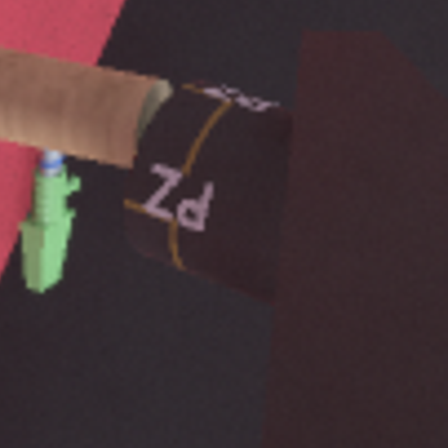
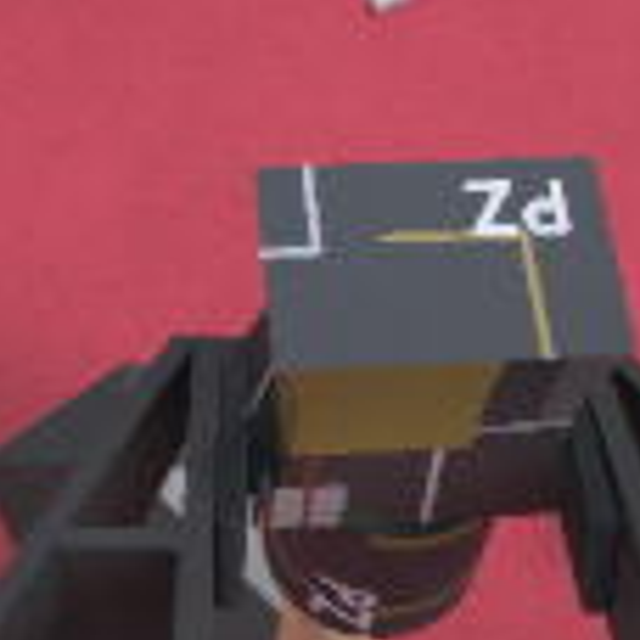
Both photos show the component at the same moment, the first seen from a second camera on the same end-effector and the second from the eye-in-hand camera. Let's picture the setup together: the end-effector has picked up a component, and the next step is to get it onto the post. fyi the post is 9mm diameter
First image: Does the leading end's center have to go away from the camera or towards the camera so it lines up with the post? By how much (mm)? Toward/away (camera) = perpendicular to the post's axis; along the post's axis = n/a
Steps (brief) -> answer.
The first image: leading end at (171, 166), post at (154, 125)
The second image: leading end at (370, 534), post at (339, 523)
Let g be the gap along the axis, d the offset away from the first image's camera, and s the offset downward in the first image
s ≈ 3.5 mm
In the first image it looks 2.4 mm out along the axis: 0.94 g + 0.35 d = 2.4
In the second image it looks -0.7 mm out along the axis: 0.55 g + 0.75 d - 0.38 s = -0.7
Solving: g = 3.1 mm, d = -1.4 mm
Answer: 1.4 mm away
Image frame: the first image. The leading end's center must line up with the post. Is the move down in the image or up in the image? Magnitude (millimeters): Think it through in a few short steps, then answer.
Leading end at (171, 166), post at (154, 125)
Gap along the axis ≈ 3.1 mm
Pushed straight on, it lands at (141, 159)
Its miss has a component of 36.5 px down in the image
Scale that way ≈ 10.49 px/mm
Offset = 36.5 / 10.49 = 3.5 mm
Answer: 3.5 mm up
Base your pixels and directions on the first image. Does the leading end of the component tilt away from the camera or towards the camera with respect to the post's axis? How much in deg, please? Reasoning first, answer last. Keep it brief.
If it were straight, the component would be seen about 70° from end-on
It's seen about 65° from end-on
Its back end leans 70 - 65 = 5° towards the camera, so its leading end points away from the camera
Answer: 5 degrees away
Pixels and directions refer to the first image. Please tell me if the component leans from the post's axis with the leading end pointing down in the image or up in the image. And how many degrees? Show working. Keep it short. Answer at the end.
Leading end at (171, 166)
10 mm back along its center line: (264, 200)
If it were straight, that would be at (270, 188)
The difference has a component of 12.7 px down in the image
At about 10.92 px/mm, that's 12.7 / 10.92 = 1.2 mm
Its back end leans asin(1.2 / 10) = 7° that way, so its leading end points up in the image
Answer: 7 degrees up
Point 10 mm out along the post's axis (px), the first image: (251, 145)
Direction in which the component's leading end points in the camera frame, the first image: [-0.87, -0.26, 0.42]
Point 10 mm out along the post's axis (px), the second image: (345, 450)
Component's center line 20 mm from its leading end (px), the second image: (401, 413)
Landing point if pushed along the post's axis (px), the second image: (368, 556)
